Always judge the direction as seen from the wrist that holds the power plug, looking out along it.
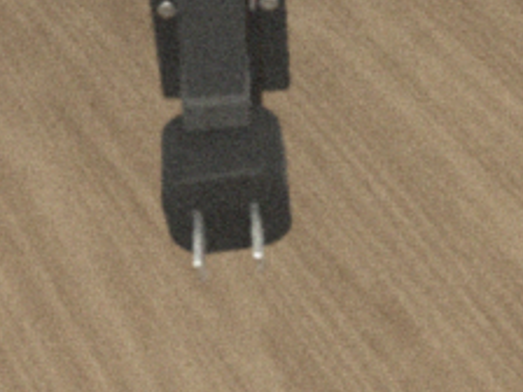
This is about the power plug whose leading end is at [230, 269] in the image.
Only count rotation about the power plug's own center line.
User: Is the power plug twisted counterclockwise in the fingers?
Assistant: no
